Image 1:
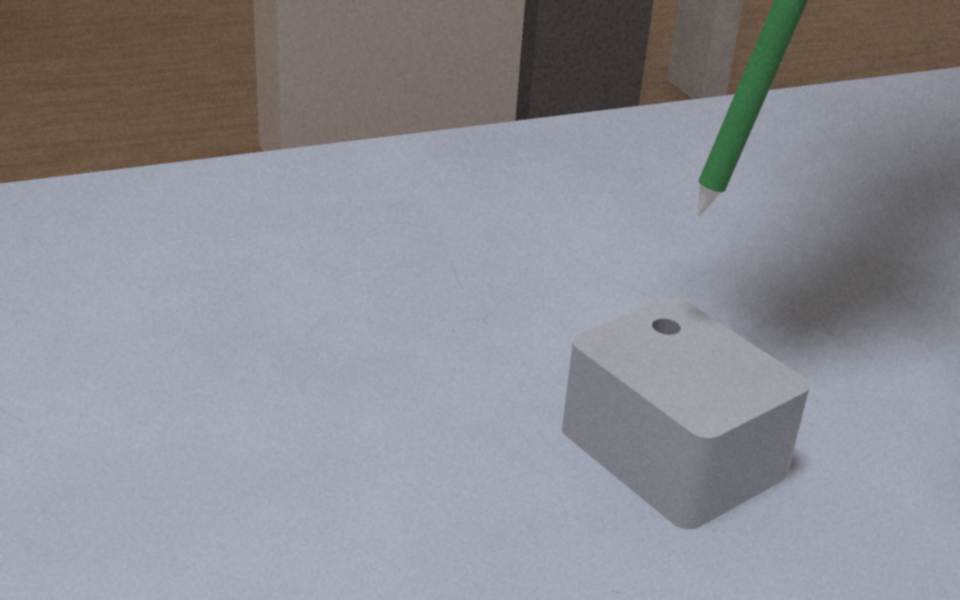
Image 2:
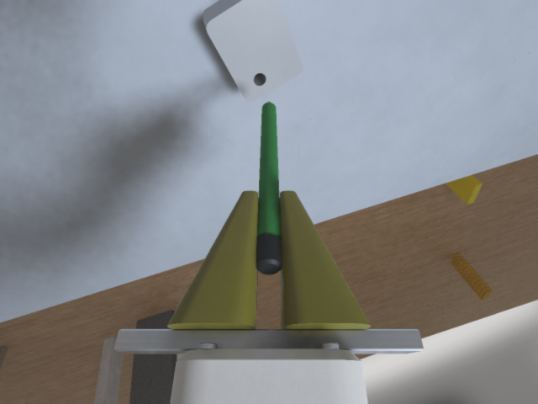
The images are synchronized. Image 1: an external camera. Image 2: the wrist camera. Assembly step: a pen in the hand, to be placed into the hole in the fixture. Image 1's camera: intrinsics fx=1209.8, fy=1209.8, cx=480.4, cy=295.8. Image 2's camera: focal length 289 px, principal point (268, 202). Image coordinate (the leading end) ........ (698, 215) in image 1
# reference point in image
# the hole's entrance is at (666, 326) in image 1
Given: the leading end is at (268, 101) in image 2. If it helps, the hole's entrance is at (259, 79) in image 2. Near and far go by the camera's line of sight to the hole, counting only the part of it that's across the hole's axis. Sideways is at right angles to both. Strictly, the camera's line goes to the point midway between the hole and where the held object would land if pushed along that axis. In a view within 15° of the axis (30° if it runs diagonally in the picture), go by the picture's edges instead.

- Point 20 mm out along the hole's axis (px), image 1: (675, 274)
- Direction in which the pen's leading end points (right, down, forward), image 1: [-0.29, 0.84, 0.47]
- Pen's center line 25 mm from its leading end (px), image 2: (268, 120)
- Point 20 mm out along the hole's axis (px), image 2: (265, 90)
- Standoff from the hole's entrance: 42.8 mm
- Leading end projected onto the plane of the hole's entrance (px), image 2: (255, 76)
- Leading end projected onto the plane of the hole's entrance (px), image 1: (678, 330)
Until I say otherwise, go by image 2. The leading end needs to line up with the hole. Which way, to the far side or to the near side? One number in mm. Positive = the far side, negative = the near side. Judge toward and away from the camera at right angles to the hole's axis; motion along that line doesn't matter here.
3.8
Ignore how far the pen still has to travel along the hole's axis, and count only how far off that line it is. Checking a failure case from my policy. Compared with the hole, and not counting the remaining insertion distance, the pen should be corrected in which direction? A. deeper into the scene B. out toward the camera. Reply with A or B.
A
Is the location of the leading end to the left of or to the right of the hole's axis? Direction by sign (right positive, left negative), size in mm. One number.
-1.7
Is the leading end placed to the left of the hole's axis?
Yes
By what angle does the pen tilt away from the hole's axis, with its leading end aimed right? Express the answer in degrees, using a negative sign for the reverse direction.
12
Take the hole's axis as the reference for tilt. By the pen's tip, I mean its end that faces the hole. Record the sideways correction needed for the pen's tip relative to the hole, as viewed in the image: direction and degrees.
Left, 12°
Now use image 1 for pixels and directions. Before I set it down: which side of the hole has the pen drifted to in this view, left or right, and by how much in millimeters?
Right, 4.1 millimeters
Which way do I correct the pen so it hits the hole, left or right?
left
